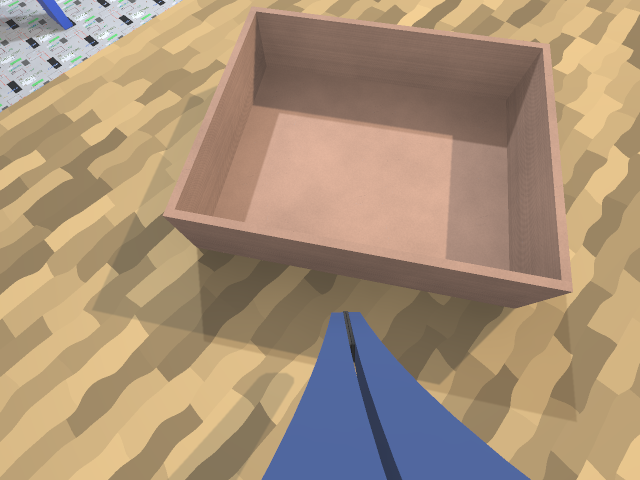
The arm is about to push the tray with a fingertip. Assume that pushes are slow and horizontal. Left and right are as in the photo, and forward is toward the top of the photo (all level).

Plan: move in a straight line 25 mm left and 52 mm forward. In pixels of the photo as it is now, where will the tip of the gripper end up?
(291, 209)

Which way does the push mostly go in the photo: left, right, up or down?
up

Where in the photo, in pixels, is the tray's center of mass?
(371, 154)

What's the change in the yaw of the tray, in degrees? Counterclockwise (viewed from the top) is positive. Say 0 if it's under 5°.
-12

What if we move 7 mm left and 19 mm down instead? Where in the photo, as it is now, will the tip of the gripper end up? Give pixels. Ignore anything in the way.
(327, 323)
